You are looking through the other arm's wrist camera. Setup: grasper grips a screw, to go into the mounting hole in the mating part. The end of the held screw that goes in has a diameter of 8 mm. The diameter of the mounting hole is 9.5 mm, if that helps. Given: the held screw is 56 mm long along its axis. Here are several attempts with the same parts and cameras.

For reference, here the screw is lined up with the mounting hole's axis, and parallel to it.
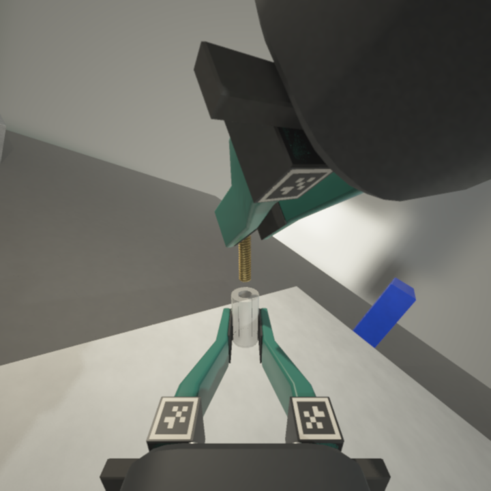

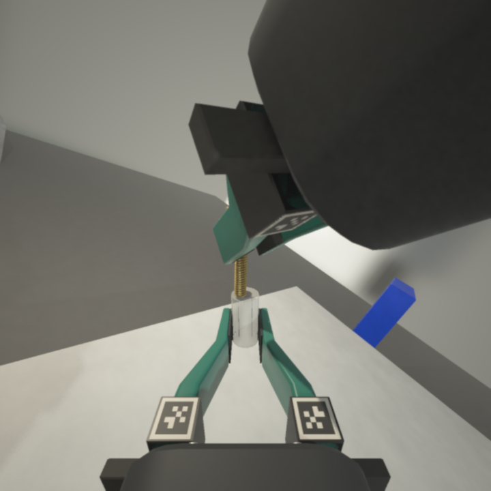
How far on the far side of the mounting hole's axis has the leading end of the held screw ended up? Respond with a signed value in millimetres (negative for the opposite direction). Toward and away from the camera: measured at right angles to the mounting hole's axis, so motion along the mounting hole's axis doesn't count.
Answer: -3
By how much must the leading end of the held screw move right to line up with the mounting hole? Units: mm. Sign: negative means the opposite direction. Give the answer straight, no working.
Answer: 3
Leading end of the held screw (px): (240, 294)
